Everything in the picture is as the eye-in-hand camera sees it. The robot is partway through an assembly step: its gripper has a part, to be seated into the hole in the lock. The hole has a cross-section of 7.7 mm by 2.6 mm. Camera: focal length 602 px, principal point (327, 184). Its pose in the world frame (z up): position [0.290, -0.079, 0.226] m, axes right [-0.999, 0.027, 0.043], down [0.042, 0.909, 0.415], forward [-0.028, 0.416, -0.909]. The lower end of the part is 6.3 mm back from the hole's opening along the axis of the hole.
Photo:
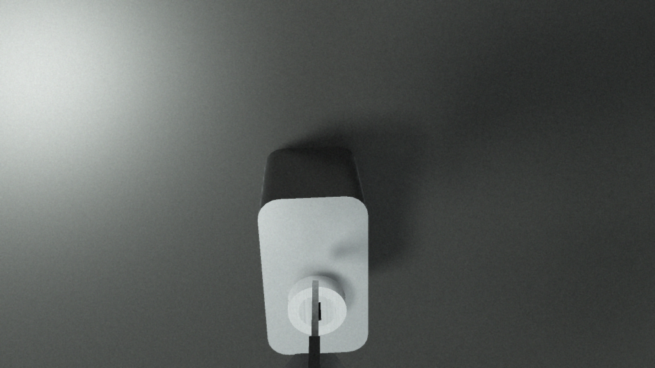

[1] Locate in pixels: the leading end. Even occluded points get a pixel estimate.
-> (315, 282)
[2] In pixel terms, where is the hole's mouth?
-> (317, 311)
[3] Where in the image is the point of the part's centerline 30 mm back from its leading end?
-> (314, 352)
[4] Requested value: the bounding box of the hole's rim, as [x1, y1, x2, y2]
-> [313, 302, 321, 320]
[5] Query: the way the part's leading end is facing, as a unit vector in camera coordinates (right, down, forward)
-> [-0.01, -0.53, 0.85]
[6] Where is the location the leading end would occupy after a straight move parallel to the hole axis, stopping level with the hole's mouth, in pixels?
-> (315, 272)
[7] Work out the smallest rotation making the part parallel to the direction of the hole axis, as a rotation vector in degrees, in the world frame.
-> [7, -2, 0]
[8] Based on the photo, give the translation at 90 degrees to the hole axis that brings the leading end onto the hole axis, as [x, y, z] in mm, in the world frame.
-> [-0.2, 16.2, 0.0]
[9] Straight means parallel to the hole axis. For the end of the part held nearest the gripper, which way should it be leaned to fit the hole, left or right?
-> right
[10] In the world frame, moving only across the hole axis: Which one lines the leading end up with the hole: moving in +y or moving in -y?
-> +y
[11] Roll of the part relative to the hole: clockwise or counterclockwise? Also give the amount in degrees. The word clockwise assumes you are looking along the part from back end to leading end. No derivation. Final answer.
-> Clockwise, 1 deg
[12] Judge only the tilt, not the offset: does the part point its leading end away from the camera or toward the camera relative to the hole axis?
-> Toward
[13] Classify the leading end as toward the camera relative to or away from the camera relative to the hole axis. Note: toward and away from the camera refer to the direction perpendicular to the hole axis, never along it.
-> Toward
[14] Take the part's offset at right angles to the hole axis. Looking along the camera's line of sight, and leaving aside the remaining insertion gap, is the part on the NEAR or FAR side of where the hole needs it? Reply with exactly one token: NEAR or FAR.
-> NEAR
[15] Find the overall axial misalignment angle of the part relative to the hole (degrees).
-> 8 deg
